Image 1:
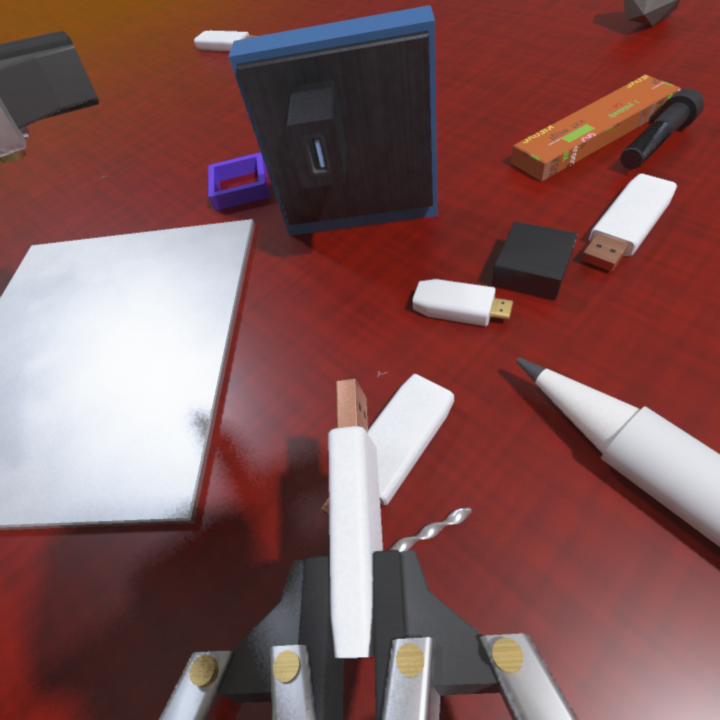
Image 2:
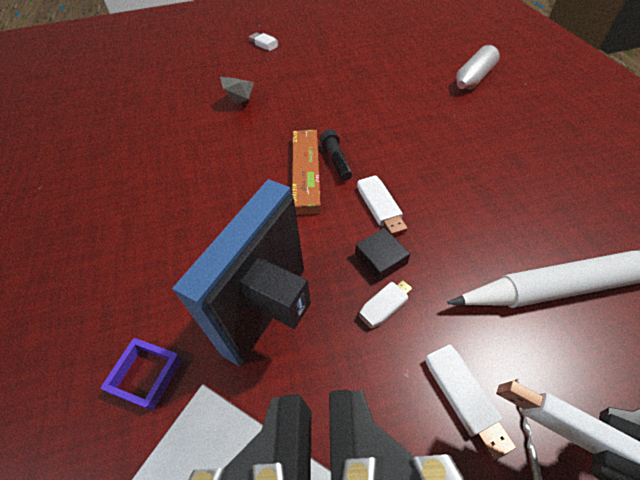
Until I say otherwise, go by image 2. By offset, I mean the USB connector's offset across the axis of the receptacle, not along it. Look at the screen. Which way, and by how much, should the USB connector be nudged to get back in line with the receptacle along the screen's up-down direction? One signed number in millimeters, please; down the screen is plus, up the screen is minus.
+6.1 mm

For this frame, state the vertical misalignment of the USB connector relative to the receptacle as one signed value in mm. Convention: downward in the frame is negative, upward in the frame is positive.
+6.1 mm

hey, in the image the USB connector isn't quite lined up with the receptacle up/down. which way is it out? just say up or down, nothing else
up

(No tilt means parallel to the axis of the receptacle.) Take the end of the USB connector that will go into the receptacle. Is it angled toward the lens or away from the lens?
Toward the lens

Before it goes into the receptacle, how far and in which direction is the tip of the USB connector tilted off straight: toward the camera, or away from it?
8° toward the camera

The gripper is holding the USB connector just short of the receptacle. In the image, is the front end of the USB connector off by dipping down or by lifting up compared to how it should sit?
up

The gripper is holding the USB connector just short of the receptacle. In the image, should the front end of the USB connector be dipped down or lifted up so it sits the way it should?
down

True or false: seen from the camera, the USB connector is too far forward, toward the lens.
False

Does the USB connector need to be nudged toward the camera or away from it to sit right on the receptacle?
Toward it
